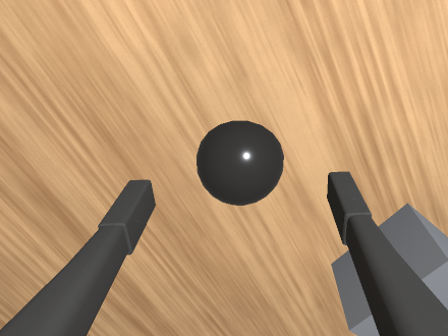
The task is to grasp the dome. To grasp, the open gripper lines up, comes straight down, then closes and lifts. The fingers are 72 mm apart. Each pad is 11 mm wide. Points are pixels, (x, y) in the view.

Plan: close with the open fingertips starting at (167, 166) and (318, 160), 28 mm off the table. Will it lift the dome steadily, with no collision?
No
